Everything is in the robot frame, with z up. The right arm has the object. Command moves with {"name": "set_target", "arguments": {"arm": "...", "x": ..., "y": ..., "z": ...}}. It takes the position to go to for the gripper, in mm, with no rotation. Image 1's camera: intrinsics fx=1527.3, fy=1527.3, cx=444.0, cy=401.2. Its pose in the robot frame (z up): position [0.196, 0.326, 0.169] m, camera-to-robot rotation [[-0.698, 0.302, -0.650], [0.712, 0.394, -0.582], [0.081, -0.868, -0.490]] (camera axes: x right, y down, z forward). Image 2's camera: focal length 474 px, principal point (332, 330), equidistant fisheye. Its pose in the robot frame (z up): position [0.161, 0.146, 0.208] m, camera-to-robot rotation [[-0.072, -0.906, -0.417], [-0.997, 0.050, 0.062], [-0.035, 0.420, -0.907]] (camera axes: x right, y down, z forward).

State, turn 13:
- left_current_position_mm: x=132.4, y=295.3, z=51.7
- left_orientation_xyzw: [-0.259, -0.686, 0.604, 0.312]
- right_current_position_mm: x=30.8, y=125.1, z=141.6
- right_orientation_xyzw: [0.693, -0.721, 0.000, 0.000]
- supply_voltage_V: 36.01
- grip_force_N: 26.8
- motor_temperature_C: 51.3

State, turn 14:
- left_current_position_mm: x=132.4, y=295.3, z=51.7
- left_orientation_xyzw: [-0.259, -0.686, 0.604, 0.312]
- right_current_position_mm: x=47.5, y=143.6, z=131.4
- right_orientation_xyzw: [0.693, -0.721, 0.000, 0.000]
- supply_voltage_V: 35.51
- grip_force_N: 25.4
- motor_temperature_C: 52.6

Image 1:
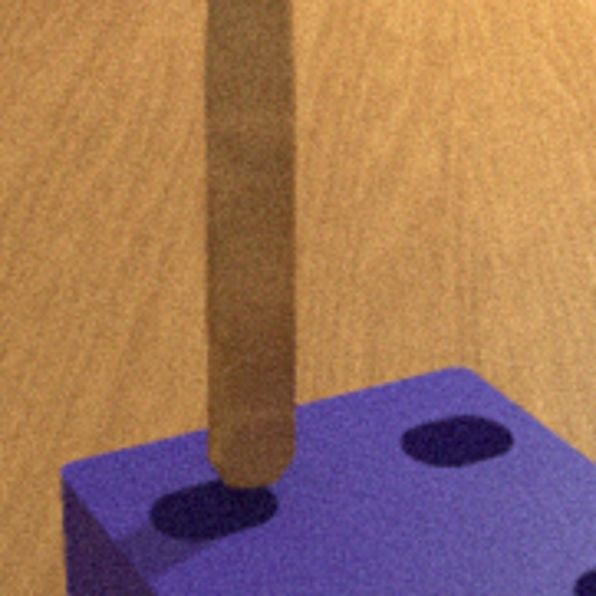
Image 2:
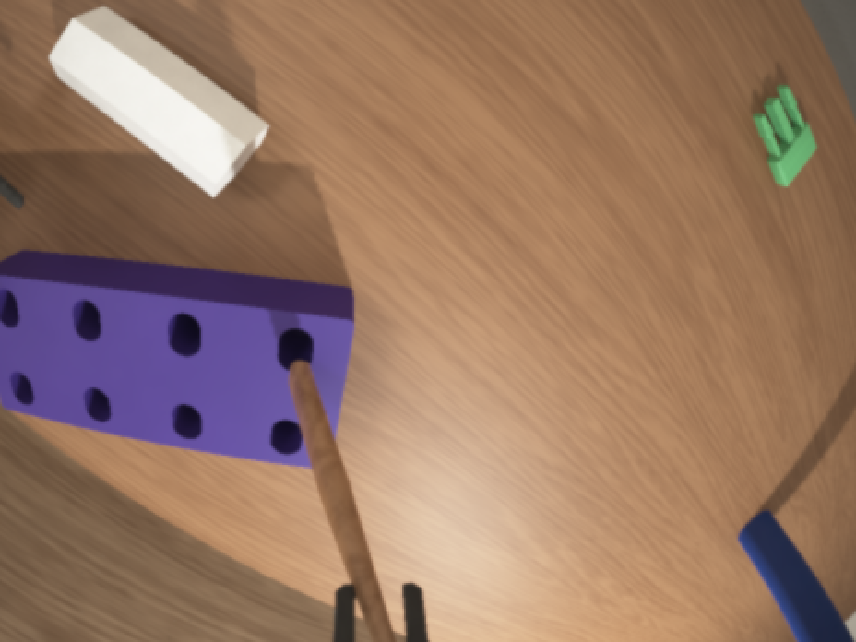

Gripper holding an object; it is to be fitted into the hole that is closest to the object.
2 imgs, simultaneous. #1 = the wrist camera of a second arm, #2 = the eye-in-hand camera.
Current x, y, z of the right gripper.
x=47.5, y=143.6, z=131.4

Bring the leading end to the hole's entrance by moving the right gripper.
{"name": "set_target", "arguments": {"arm": "right", "x": 55.1, "y": 143.9, "z": 129.8}}

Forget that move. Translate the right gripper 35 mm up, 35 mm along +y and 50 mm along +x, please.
{"name": "set_target", "arguments": {"arm": "right", "x": 97.5, "y": 178.6, "z": 166.4}}

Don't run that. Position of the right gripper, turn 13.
x=30.8, y=125.1, z=141.6
